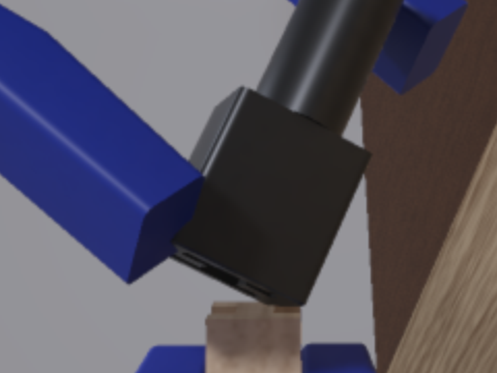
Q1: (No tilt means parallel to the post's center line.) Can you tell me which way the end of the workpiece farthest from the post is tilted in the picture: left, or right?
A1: Right
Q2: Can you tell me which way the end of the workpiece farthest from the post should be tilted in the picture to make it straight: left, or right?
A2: Left
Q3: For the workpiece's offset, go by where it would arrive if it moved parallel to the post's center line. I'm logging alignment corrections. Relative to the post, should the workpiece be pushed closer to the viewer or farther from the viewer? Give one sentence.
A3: It should be pushed farther from the viewer.
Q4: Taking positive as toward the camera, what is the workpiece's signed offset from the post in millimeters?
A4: +7 mm
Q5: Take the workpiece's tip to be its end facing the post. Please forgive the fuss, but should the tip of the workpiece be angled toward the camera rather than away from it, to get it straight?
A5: No
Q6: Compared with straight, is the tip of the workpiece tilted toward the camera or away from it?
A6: The tip is tilted 16° toward the camera.
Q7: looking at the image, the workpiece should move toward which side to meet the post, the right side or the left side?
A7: the right side
